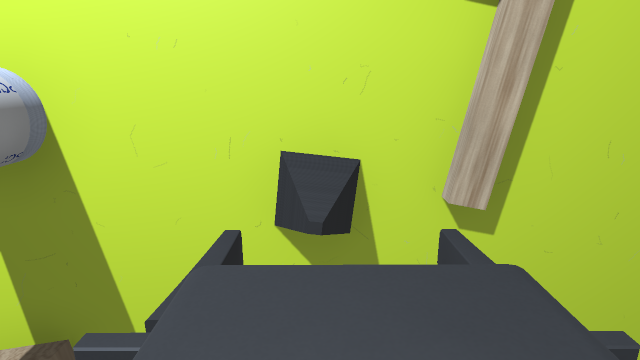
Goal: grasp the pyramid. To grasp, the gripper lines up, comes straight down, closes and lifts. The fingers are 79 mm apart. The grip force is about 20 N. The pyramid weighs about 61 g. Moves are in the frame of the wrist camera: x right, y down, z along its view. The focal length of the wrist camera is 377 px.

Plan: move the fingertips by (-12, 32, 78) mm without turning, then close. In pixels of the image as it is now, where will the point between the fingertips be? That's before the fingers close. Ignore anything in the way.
(313, 277)

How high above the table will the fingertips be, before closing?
40 mm

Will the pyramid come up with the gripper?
No.

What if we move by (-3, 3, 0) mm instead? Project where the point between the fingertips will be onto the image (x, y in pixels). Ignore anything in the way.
(332, 256)

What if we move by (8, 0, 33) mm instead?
(353, 235)

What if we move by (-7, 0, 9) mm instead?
(323, 244)
